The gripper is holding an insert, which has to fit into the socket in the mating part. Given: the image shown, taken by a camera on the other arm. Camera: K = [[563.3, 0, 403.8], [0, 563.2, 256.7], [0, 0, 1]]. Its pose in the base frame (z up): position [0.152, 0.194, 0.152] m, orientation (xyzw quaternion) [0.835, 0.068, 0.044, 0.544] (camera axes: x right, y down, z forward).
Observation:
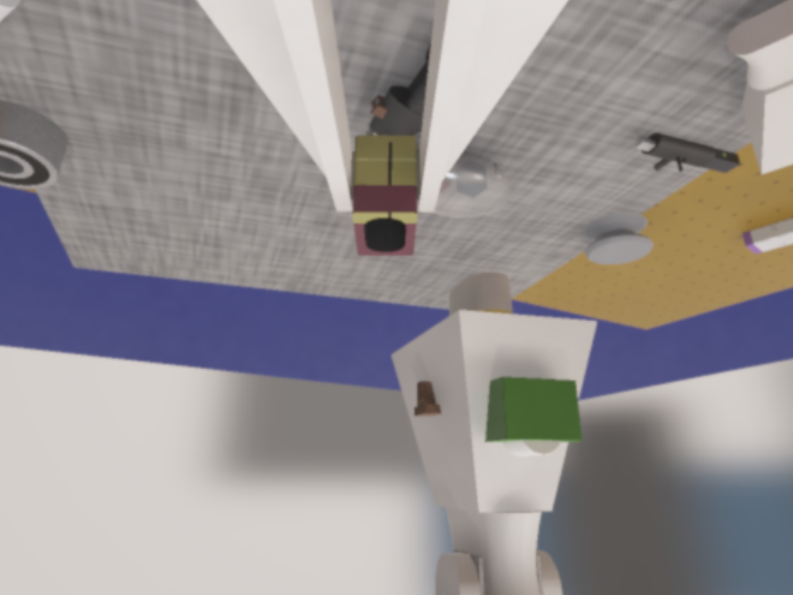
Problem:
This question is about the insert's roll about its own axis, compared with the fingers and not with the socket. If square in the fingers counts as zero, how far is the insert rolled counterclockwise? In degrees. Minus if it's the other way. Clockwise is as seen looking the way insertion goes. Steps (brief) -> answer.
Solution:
Across its tip, its midline runs from (459, 283) to (496, 286)
Square in the fingers, that would run from (459, 283) to (496, 286)
So it's rolled about 0°
So: 0
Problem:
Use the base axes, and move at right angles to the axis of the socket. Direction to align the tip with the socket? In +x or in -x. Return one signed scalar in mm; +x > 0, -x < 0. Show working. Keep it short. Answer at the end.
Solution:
Move right ≈ -24.8 mm, along [0.98, 0.21, 0.00]
Move away from the camera ≈ 2.3 mm, along [0.21, -0.98, -0.02]
x: -24.8 × 0.98 + 2.3 × 0.21 = -23.8 mm
So: -23.8
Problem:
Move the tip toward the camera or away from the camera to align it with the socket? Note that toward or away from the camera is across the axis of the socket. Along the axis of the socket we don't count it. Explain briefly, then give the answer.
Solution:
Tip at (478, 285), socket at (385, 236)
Gap along the axis ≈ 15.9 mm
Pushed straight in, it lands at (475, 230)
Its miss has a component of 3.5 px toward the camera
Scale that way ≈ 1.54 px/mm
Offset = 3.5 / 1.54 = 2.3 mm
So: Away
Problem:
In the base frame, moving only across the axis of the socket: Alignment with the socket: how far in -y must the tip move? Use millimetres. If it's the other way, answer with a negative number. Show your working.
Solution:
Move right ≈ -24.8 mm, along [0.98, 0.21, 0.00]
Move away from the camera ≈ 2.3 mm, along [0.21, -0.98, -0.02]
y: -24.8 × 0.21 + 2.3 × -0.98 = -7.5 mm
So: 7.5
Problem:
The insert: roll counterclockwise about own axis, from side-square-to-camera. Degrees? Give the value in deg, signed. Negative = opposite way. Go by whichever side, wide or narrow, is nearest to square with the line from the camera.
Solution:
-25
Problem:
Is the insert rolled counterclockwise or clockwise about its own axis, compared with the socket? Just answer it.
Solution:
Clockwise
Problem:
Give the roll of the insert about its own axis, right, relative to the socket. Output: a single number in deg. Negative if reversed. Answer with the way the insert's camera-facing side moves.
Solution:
16
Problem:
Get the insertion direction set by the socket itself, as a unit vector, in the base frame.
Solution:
[-0.01, 0.02, -1.00]
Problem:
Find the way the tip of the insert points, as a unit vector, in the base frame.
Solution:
[-0.01, 0.06, -1.00]
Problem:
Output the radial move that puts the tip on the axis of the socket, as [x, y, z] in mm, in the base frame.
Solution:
[-23.8, -7.5, 0.0]
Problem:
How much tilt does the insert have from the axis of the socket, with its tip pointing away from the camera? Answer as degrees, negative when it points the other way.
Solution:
-2
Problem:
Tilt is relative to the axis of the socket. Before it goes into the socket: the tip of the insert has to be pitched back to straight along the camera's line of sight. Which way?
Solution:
Away from the lens
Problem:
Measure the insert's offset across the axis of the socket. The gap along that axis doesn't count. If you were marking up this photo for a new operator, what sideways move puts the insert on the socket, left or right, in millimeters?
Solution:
Left, 24.8 mm
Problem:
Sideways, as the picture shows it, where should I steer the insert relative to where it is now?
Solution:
Further left
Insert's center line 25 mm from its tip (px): (483, 381)
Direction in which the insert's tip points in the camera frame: [0.00, -0.94, 0.35]
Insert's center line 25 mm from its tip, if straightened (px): (483, 381)
